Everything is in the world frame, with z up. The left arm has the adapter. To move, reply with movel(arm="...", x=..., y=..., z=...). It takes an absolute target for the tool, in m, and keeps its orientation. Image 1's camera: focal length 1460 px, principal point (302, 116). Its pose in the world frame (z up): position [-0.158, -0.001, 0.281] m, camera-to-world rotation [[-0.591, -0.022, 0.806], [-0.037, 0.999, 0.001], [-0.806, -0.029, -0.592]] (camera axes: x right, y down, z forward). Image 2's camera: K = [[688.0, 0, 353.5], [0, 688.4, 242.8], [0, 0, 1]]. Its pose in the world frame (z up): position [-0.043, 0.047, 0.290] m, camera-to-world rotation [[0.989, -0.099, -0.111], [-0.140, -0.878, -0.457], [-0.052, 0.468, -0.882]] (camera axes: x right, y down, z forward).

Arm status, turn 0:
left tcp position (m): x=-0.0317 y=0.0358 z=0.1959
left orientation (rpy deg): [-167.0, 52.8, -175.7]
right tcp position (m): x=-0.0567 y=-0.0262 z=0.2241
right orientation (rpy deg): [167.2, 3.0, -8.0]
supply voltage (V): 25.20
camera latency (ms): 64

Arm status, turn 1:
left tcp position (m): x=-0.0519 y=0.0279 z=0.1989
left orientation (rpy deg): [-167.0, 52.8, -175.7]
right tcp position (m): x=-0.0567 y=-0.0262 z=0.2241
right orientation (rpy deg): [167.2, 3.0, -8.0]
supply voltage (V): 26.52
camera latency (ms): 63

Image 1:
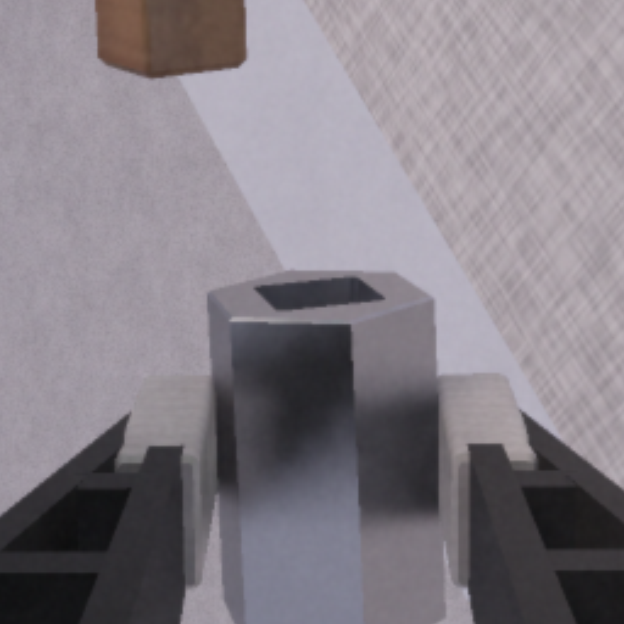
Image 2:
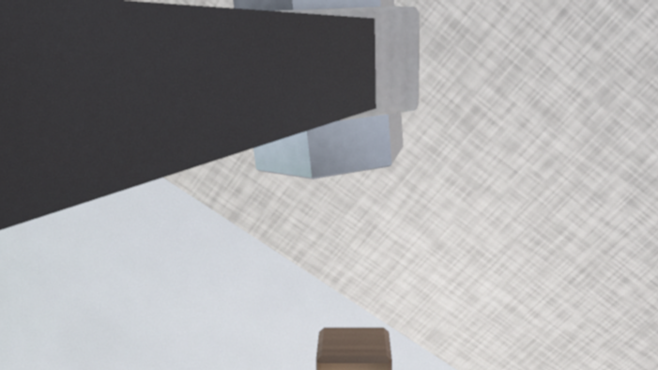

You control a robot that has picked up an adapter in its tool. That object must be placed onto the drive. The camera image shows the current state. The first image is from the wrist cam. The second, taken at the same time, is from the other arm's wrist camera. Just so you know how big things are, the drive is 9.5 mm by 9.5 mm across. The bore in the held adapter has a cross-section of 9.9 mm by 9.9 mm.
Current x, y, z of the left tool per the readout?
x=-0.0519 y=0.0279 z=0.1989
